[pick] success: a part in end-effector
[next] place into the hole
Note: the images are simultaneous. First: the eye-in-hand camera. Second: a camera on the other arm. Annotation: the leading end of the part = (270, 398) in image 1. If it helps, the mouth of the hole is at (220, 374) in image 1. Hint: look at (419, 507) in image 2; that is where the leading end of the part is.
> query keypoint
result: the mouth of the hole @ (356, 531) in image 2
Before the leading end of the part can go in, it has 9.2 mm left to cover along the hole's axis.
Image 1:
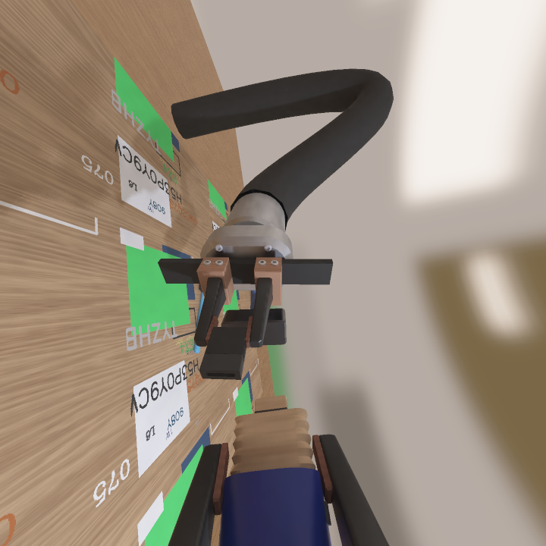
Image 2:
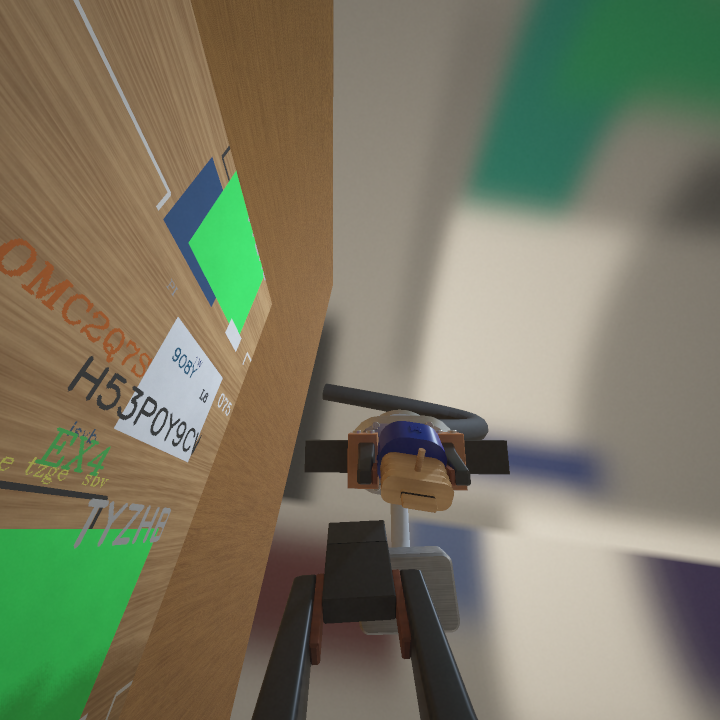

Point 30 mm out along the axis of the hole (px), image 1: (199, 461)
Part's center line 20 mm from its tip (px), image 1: (273, 461)
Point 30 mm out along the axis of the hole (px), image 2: (354, 474)
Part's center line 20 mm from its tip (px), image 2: (412, 472)
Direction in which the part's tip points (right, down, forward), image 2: [-0.05, 0.26, -0.96]
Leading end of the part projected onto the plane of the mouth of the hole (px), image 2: (426, 528)
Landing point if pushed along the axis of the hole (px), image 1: (271, 376)

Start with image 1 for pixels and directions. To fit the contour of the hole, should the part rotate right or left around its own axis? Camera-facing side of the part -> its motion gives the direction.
Right

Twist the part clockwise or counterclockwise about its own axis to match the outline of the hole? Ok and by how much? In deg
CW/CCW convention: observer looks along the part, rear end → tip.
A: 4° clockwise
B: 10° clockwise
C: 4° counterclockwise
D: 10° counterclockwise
B

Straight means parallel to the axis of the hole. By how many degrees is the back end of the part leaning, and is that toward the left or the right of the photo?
5°, toward the right.

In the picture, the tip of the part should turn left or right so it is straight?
right

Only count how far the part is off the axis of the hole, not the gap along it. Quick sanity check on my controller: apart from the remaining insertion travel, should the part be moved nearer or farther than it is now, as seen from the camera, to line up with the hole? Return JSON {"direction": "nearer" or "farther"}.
{"direction": "farther"}

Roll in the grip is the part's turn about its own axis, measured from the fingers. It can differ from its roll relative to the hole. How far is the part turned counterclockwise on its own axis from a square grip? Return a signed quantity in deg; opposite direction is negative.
10

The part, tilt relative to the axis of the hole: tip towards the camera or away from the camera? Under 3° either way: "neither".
neither
